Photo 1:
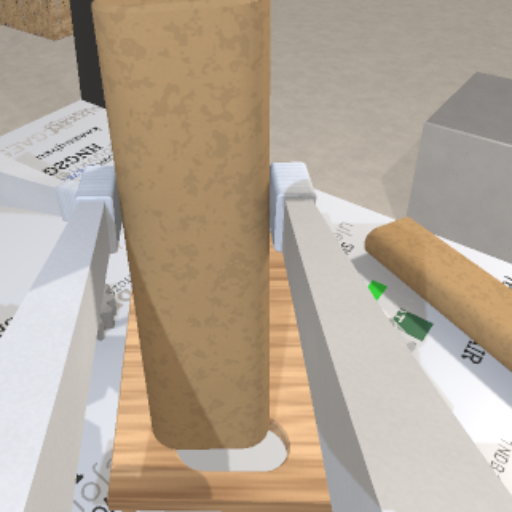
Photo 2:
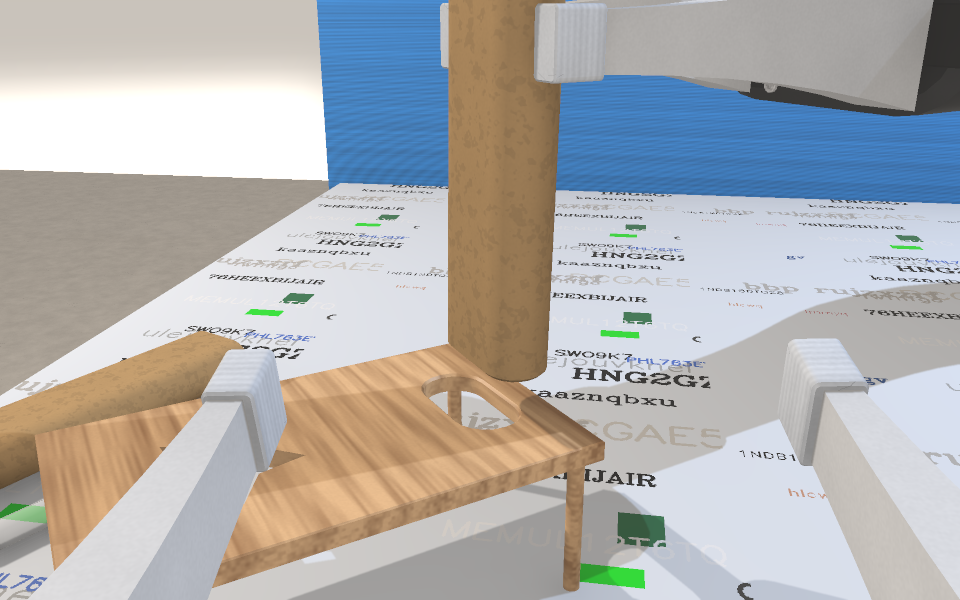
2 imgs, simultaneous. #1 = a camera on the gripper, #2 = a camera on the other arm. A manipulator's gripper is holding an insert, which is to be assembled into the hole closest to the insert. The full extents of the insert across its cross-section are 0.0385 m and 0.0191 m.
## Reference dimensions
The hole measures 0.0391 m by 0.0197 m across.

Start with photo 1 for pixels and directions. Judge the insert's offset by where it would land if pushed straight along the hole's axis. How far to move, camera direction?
5.1 mm away from the camera.
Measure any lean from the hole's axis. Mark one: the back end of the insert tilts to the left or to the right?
left
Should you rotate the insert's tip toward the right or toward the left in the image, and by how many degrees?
Toward the left, 2.3°
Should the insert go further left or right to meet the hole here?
right
